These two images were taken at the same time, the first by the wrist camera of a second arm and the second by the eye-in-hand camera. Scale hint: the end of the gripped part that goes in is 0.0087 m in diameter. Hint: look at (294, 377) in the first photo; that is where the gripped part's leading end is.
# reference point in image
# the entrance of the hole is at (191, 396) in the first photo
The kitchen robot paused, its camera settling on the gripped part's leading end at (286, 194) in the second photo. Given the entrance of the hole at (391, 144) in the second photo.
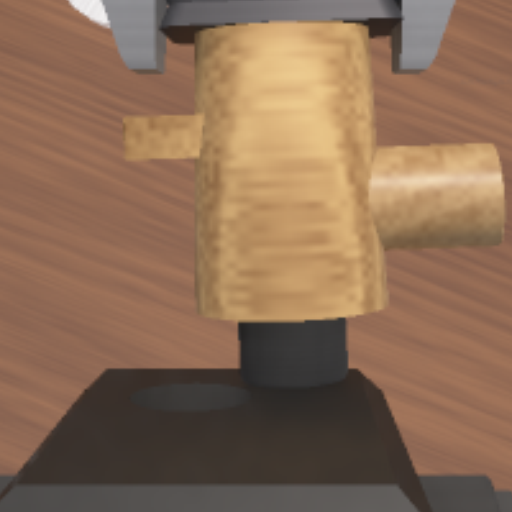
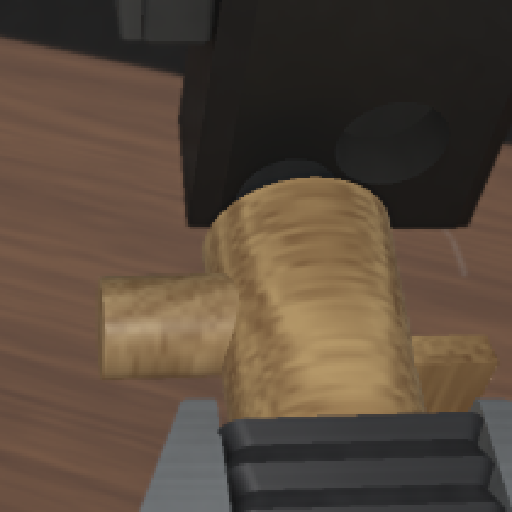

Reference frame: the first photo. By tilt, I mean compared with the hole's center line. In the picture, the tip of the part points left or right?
right

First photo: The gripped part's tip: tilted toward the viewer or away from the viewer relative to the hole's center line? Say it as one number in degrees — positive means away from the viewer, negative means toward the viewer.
0

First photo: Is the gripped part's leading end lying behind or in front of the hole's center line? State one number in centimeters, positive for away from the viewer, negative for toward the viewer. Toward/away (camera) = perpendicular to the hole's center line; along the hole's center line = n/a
0.51
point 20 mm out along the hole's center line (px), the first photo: (194, 126)
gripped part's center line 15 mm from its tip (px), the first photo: (287, 186)
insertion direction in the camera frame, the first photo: [0.00, 0.99, -0.13]
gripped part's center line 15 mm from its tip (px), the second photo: (311, 335)
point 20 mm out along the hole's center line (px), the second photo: (427, 340)
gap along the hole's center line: 0.03 cm
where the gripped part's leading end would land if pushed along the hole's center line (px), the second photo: (286, 191)
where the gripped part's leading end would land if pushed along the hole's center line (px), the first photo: (294, 381)
